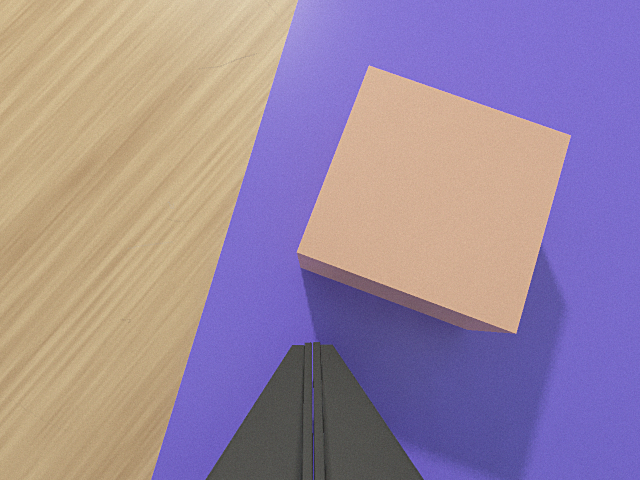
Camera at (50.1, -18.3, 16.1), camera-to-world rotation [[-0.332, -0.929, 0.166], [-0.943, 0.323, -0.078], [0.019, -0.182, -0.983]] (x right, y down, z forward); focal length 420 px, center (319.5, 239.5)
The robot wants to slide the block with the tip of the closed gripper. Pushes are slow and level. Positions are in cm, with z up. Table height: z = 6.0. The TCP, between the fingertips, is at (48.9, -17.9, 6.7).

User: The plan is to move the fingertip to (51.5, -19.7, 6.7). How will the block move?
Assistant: It slides, and turns clockwise by about 20° (seen from above).
